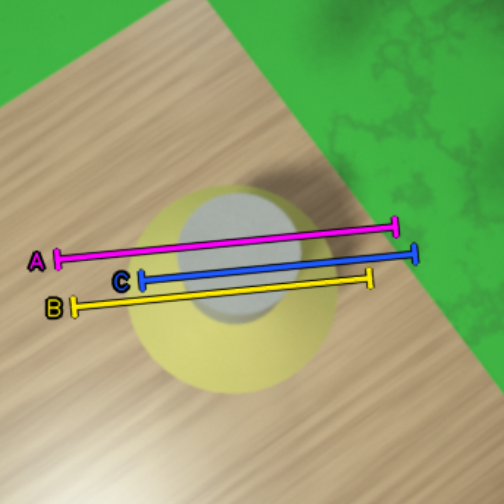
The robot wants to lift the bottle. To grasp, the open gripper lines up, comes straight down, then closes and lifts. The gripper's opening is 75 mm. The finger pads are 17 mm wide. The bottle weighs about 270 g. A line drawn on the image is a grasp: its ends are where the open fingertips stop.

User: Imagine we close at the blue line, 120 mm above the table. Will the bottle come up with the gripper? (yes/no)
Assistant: yes
